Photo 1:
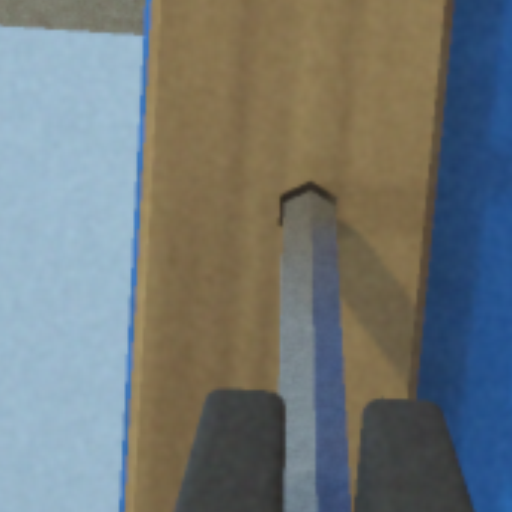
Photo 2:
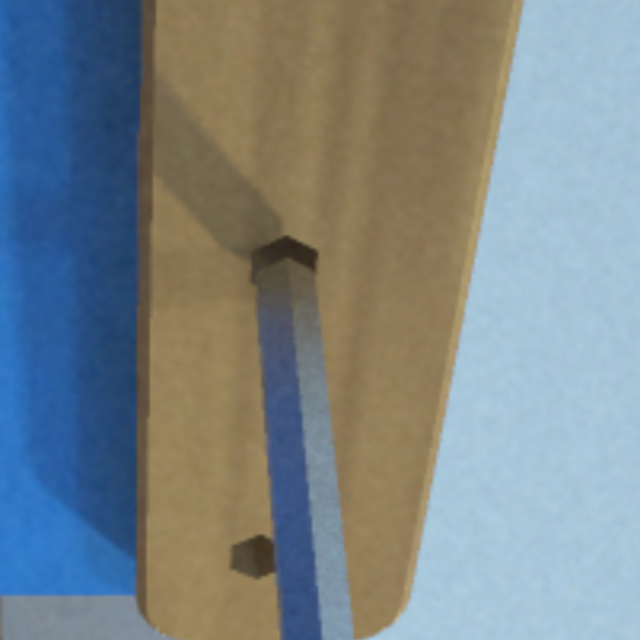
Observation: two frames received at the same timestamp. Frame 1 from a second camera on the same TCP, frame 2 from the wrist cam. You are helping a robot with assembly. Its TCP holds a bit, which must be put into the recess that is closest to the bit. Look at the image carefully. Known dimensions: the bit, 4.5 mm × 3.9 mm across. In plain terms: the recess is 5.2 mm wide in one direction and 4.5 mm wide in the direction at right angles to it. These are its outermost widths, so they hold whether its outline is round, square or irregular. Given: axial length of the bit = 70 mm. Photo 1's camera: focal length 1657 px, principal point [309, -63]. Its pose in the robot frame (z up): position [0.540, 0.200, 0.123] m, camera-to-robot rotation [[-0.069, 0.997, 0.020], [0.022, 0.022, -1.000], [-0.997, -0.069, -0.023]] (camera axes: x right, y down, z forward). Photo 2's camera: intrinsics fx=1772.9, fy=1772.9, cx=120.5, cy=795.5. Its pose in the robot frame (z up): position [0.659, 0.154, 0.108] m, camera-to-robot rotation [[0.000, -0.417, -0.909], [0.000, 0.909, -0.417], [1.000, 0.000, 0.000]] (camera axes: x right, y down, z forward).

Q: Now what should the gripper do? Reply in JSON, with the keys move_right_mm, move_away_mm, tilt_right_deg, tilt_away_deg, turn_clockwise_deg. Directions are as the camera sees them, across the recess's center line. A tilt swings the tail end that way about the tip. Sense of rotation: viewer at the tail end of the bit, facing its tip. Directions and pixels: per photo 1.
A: {"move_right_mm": 0.0, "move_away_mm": 0.2, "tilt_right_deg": 0, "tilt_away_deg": 0, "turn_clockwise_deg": 0}
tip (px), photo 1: [308, 216]
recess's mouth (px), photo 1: [308, 211]
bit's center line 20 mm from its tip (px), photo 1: [310, 337]
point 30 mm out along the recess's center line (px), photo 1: [311, 405]
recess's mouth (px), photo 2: [283, 267]
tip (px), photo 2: [284, 283]
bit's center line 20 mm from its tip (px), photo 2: [302, 487]
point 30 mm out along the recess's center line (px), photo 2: [312, 587]
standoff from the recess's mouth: 1 mm
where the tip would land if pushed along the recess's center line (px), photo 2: [283, 269]
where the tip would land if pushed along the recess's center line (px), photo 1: [308, 209]
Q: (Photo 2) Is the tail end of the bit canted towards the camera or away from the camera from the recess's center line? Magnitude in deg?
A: 0.1° towards
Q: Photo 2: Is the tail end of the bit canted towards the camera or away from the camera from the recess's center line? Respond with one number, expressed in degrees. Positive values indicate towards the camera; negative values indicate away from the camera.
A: 0.1
